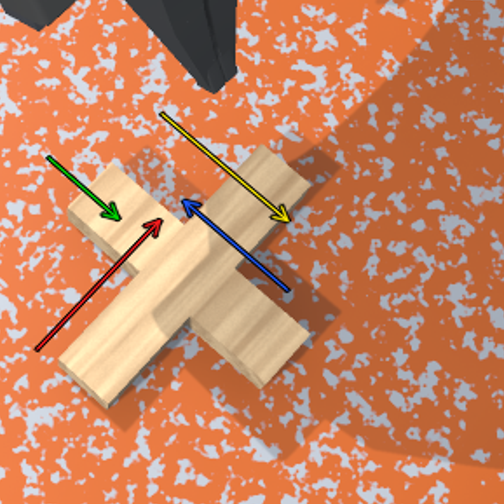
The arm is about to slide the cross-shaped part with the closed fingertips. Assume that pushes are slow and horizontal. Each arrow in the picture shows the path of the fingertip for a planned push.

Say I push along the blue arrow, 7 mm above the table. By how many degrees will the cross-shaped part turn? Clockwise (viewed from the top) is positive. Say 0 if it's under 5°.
-35
